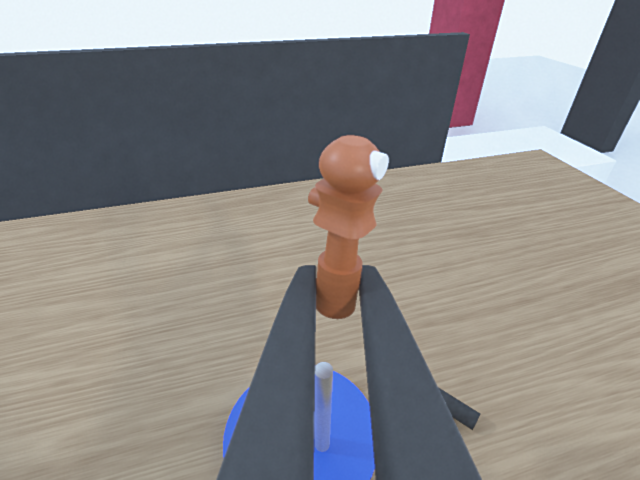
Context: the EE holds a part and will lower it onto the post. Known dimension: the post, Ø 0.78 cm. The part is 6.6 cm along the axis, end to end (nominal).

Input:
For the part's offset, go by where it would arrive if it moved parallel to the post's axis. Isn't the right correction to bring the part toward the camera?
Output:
Yes
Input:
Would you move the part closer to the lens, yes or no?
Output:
Yes
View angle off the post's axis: 33°
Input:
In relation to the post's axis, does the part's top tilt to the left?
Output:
No
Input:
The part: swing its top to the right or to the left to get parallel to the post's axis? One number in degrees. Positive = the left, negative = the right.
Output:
+3
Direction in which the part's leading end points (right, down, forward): [-0.07, 0.83, 0.55]
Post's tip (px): (323, 370)
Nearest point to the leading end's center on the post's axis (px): (324, 328)
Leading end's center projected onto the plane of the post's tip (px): (333, 346)
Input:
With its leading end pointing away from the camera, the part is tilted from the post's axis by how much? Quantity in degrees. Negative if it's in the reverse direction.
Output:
-4
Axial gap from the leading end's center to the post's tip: 26.7 mm
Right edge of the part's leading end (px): (355, 306)
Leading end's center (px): (335, 304)
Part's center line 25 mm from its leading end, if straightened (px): (337, 256)
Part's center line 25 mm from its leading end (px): (341, 253)
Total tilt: 5°
